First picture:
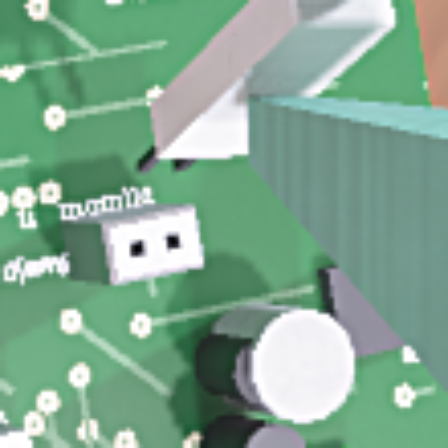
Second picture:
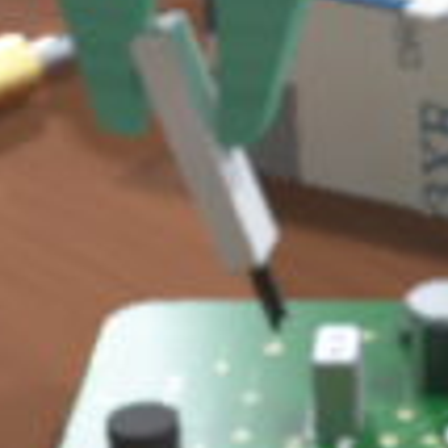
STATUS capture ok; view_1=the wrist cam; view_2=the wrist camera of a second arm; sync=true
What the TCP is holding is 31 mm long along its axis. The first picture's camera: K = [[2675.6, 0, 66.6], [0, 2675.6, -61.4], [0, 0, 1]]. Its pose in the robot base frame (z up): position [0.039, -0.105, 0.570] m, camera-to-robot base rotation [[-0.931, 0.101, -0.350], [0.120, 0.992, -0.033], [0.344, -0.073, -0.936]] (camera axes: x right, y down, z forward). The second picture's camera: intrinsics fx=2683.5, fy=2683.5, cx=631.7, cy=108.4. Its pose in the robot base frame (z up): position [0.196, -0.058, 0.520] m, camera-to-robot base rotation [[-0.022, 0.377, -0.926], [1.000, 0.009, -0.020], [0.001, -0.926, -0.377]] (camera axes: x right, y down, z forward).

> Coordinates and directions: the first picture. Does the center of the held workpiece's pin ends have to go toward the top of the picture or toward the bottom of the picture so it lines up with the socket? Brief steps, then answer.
Tip at (159, 167), socket at (155, 245)
Gap along the axis ≈ 1.8 mm
Pushed straight in, it lands at (149, 166)
Its miss has a component of 77.9 px toward the top of the picture
Scale that way ≈ 15.29 px/mm
Offset = 77.9 / 15.29 = 5.1 mm
Answer: down

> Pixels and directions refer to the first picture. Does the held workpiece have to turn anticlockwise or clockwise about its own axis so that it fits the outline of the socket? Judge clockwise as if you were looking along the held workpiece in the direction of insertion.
anticlockwise

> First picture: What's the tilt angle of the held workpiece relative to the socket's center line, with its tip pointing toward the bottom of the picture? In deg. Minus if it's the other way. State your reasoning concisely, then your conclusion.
Tip at (159, 167)
20 mm back along its center line: (270, 61)
If it were straight, that would be at (289, 169)
The difference has a component of 107.4 px toward the top of the picture
At about 17.15 px/mm, that's 107.4 / 17.15 = 6.3 mm
Its rear end leans asin(6.3 / 20) = 18° that way, so its tip points toward the bottom of the picture
Answer: 18
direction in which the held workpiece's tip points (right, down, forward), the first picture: [-0.30, 0.38, 0.87]
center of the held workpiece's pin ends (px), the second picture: (280, 324)
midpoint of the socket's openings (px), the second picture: (336, 343)
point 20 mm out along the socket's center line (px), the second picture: (327, 145)
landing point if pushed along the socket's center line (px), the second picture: (281, 341)
